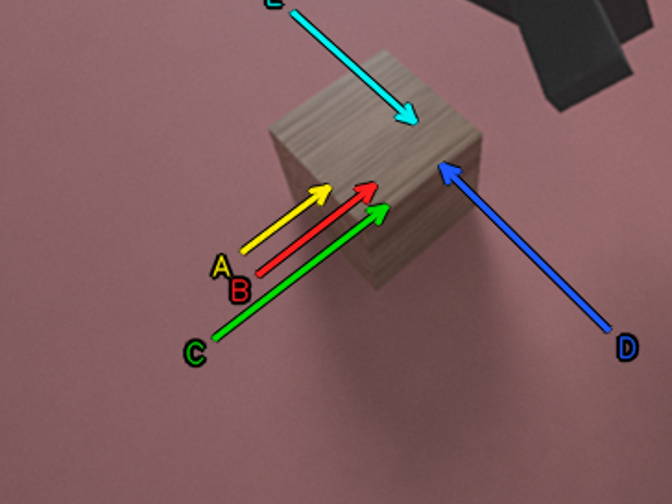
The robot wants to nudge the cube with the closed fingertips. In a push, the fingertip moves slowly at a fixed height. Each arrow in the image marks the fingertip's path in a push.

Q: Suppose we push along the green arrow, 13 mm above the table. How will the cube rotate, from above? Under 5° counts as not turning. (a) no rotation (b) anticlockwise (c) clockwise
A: b
